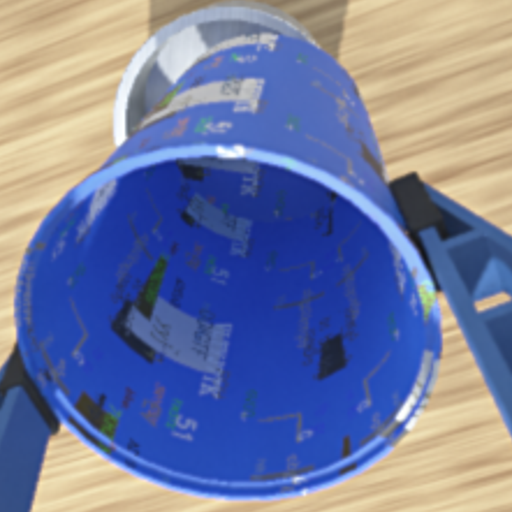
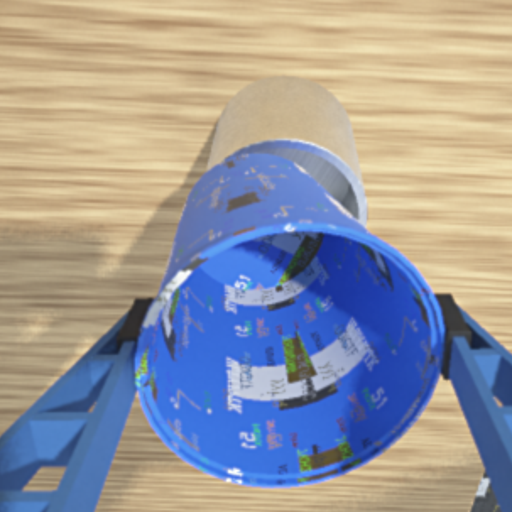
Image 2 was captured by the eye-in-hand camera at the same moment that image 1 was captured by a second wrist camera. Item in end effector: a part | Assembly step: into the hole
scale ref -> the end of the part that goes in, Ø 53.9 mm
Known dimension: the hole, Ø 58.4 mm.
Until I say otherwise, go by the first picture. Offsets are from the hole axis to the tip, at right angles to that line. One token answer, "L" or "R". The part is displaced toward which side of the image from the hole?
R

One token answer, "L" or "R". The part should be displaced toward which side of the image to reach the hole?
L

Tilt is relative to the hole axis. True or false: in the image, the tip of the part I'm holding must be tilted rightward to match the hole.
False

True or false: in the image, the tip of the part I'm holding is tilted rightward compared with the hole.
True

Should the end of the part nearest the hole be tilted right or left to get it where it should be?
left

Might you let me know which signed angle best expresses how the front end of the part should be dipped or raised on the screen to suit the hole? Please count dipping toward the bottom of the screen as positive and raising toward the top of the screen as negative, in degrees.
+13°

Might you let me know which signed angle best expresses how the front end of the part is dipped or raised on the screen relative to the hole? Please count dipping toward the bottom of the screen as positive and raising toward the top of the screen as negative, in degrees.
-13°
